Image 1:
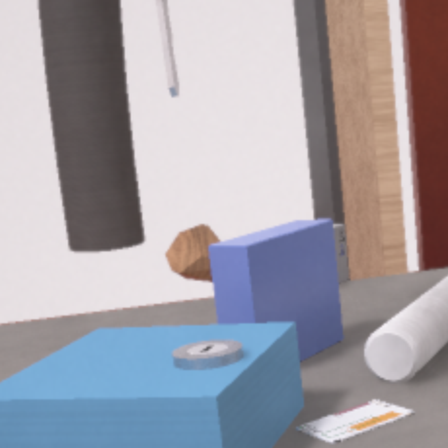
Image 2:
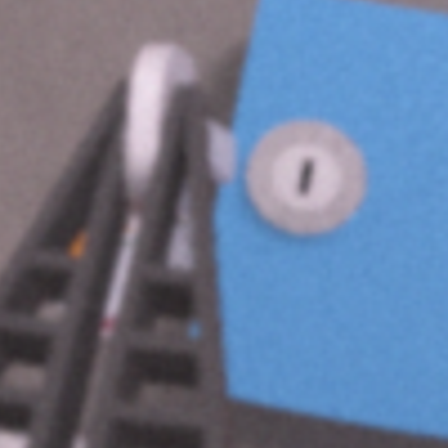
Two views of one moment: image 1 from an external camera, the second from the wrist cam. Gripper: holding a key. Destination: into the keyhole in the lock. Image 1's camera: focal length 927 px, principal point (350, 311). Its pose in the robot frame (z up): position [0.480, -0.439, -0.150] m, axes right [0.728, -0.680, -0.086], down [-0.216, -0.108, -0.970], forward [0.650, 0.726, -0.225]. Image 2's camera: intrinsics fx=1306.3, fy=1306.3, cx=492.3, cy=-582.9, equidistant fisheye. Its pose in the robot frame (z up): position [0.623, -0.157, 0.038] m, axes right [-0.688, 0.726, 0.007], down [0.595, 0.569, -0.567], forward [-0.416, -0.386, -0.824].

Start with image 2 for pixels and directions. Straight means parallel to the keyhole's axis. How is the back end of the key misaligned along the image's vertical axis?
Tilted up
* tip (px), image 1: (175, 96)
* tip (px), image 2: (228, 160)
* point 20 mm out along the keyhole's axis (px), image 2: (291, 174)
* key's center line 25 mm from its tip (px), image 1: (163, 12)
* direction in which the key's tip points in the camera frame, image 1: [0.10, 0.96, 0.25]
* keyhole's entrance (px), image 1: (207, 348)
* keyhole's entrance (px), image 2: (306, 176)
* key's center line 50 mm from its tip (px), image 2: (143, 126)
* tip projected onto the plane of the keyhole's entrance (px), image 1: (207, 349)

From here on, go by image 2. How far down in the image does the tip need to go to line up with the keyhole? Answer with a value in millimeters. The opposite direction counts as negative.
0.1

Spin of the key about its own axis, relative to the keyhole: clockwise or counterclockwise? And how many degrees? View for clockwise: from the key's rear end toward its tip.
Hard to tell from this view: probably between 15° clockwise and 15° counterclockwise. A closer look or another angle would help.
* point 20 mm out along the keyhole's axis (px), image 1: (199, 290)
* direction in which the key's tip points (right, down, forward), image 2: [-0.02, 0.59, 0.81]

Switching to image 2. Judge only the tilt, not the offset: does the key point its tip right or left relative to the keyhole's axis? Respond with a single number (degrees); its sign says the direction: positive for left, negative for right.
1
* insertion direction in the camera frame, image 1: [0.09, 0.97, 0.23]
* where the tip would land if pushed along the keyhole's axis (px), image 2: (305, 176)
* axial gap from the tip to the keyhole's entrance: 81.7 mm
